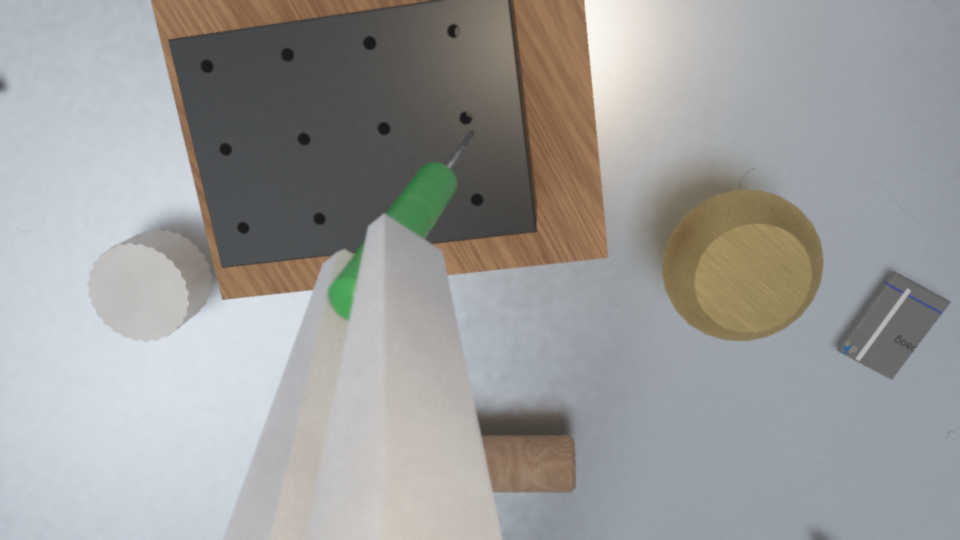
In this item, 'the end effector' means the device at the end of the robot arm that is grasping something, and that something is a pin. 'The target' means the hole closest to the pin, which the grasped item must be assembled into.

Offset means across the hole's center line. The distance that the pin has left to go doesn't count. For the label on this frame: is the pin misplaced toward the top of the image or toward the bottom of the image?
Bottom

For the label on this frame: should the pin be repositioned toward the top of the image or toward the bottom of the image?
Top

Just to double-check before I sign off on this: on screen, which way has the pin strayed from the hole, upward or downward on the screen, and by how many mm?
Downward, 2.4 mm

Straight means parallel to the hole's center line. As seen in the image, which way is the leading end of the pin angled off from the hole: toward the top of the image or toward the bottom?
top

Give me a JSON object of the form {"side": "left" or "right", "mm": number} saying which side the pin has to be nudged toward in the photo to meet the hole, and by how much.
{"side": "left", "mm": 2.9}

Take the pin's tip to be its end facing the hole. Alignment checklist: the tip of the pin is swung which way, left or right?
right

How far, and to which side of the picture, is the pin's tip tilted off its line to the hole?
11° to the right
